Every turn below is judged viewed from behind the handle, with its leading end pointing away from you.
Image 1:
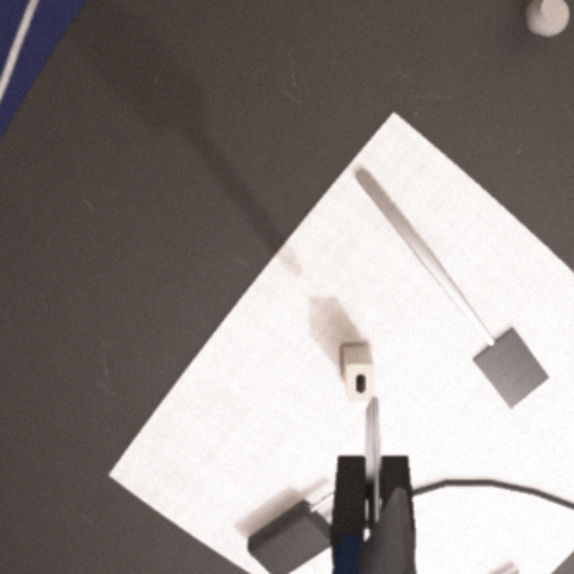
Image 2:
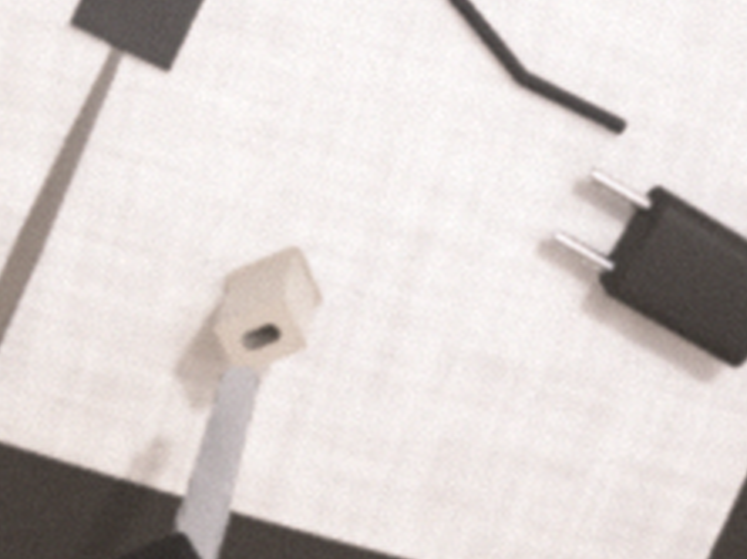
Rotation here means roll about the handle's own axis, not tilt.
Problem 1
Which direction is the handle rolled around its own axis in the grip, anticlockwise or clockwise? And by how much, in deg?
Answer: clockwise, 27.4°
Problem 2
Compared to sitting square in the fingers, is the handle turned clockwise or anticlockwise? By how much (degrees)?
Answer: clockwise, 27.4°
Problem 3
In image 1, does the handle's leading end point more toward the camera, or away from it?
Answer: away
